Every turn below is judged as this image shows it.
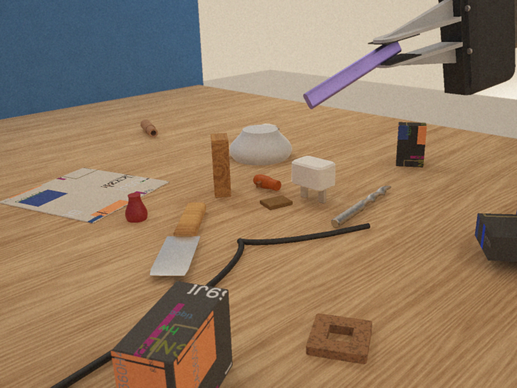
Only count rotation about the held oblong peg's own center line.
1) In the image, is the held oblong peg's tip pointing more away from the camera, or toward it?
Toward
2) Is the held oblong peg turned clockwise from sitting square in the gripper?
No
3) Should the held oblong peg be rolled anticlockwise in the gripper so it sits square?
No
